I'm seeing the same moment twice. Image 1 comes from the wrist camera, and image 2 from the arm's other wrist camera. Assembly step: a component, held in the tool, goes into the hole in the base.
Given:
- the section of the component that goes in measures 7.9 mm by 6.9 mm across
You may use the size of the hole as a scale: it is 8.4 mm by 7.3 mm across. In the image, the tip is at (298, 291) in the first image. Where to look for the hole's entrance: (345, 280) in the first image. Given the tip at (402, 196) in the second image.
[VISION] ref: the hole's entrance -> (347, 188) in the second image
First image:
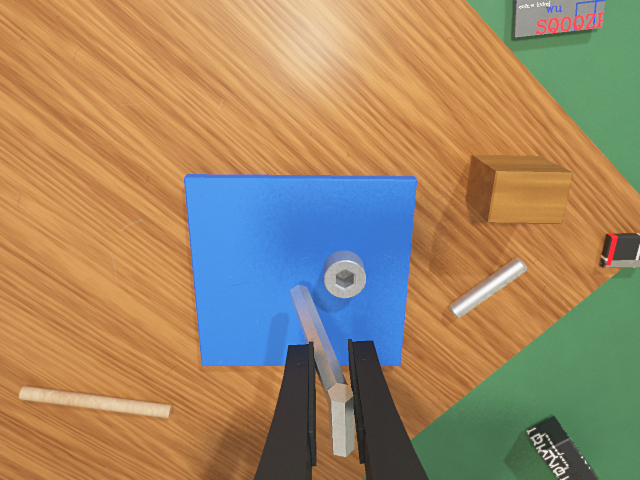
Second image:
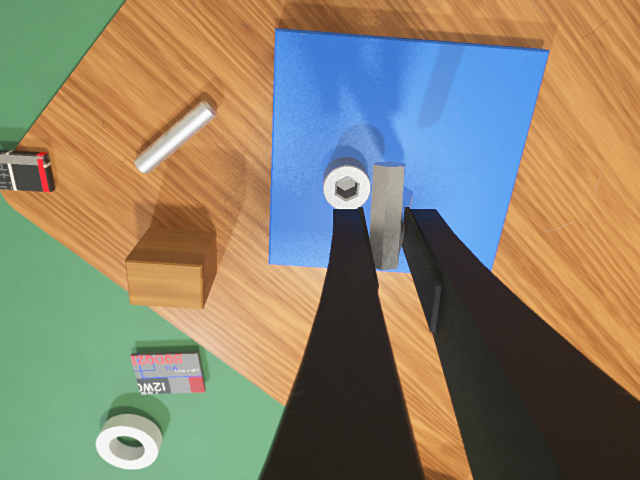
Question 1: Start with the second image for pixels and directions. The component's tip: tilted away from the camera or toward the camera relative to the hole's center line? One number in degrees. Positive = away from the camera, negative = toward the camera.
12
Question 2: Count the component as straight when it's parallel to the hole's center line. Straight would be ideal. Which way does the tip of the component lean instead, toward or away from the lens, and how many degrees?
Away from the lens, 12°
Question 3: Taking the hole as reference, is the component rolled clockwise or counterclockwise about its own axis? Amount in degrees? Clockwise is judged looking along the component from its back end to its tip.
Counterclockwise, 4°
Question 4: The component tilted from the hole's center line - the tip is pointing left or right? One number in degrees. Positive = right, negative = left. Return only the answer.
10
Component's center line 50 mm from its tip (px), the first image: (334, 384)
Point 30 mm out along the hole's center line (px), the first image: (350, 318)
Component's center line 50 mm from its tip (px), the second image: (387, 239)
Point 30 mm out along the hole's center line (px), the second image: (351, 223)
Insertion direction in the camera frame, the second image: [0.00, -0.45, 0.90]
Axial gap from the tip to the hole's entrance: 7.6 mm
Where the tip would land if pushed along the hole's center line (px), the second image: (399, 188)
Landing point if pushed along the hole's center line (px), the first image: (299, 283)
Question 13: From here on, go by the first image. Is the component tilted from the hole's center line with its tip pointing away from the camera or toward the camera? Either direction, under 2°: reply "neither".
Toward
